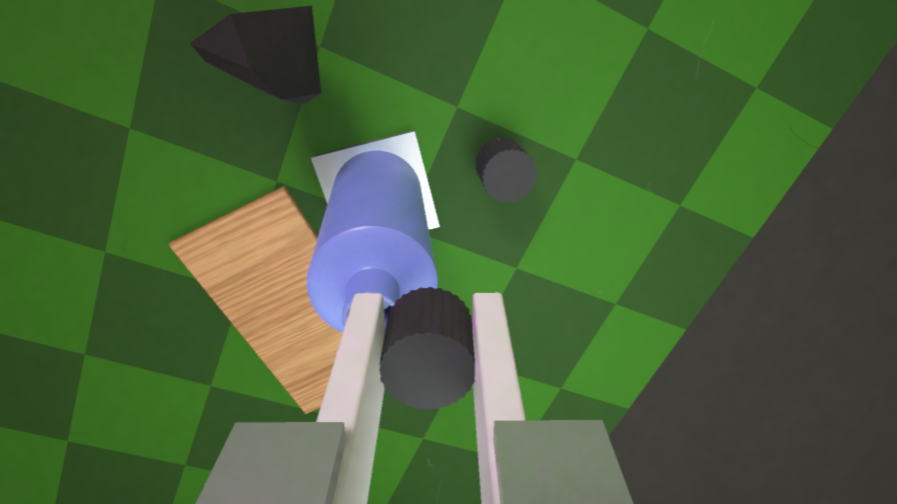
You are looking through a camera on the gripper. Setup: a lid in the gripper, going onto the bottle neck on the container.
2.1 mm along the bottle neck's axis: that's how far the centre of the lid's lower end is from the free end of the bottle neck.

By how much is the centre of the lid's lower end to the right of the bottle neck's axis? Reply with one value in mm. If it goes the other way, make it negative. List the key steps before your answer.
Leading end at (429, 323), bottle neck at (371, 318)
Gap along the axis ≈ 2.1 mm
Pushed straight on, it lands at (429, 319)
Its miss has a component of 57.8 px to the right
Scale that way ≈ 3.83 px/mm
Offset = 57.8 / 3.83 = 15.1 mm
Final answer: 15.1
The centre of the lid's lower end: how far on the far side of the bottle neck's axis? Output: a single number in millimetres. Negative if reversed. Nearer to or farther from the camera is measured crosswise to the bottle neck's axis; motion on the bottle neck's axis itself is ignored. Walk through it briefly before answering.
Leading end at (429, 323), bottle neck at (371, 318)
Gap along the axis ≈ 2.1 mm
Pushed straight on, it lands at (429, 319)
Its miss has a component of 3.8 px further from the camera
Scale that way ≈ 3.21 px/mm
Offset = 3.8 / 3.21 = 1.2 mm
Final answer: 1.2
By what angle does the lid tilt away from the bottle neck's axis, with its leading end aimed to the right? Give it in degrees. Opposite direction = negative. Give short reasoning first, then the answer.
Leading end at (429, 323)
10 mm back along its center line: (428, 346)
If it were straight, that would be at (432, 346)
The difference has a component of 4.0 px to the left
At about 4.11 px/mm, that's 4.0 / 4.11 = 1.0 mm
Its tail end leans asin(1.0 / 10) = 6° that way, so its leading end points to the right
Final answer: 6
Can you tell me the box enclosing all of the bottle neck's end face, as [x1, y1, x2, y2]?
[341, 293, 400, 342]
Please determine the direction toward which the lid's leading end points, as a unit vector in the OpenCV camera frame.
[-0.01, -0.45, 0.90]
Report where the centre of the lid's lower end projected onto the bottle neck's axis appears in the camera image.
(371, 322)
